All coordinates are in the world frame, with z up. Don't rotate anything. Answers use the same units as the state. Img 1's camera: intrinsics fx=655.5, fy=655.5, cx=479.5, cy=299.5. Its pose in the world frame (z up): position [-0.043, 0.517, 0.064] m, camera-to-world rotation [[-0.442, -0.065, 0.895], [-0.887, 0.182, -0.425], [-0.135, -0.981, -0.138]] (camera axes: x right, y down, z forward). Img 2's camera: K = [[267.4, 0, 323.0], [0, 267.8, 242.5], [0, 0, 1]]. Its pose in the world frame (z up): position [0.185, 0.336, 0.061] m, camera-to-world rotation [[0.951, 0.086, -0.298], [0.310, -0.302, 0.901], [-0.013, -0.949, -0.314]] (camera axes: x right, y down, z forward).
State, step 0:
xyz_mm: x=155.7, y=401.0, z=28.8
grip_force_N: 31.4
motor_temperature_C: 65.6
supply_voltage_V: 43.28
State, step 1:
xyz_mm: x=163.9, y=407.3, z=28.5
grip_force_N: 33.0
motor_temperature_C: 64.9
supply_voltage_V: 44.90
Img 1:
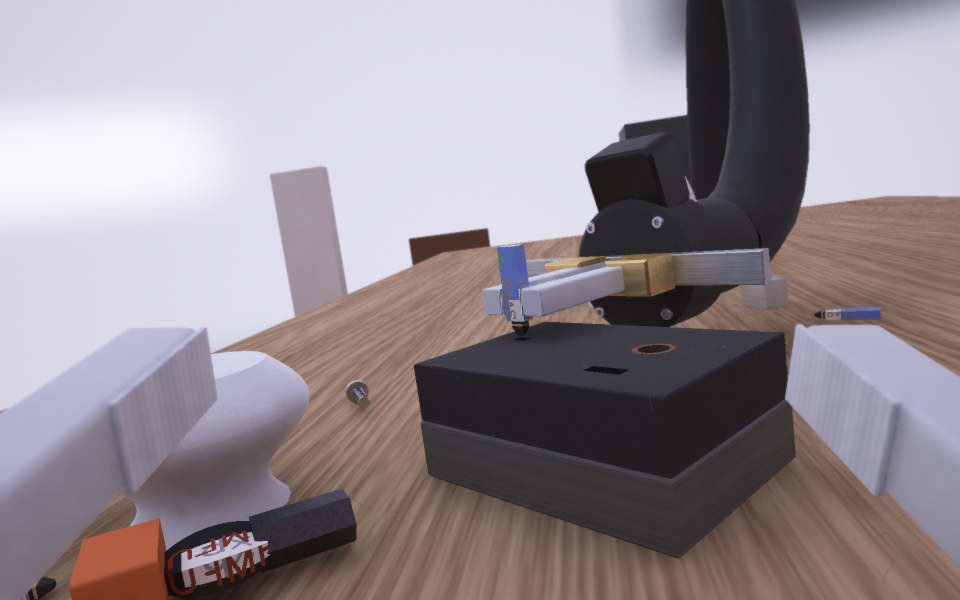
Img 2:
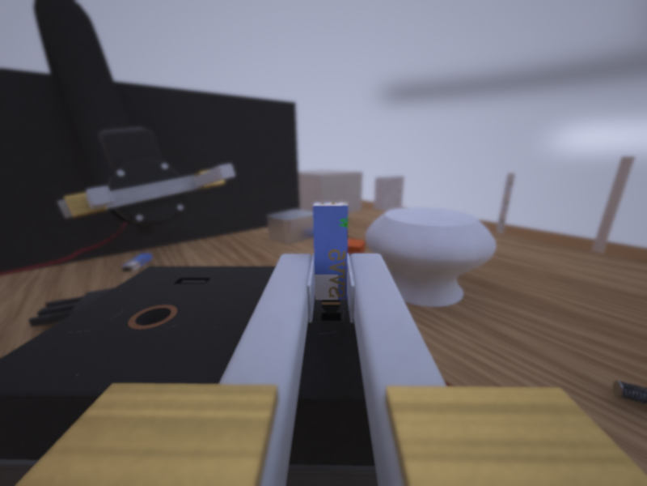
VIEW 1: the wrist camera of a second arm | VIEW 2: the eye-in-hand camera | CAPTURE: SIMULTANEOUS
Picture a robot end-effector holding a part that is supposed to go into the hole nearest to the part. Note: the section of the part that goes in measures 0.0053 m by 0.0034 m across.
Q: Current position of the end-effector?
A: x=163.9, y=407.3, z=28.5
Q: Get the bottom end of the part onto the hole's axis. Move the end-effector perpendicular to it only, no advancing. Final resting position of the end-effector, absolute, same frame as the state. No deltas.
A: x=163.9, y=407.3, z=28.5
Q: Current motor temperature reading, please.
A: 64.9 C
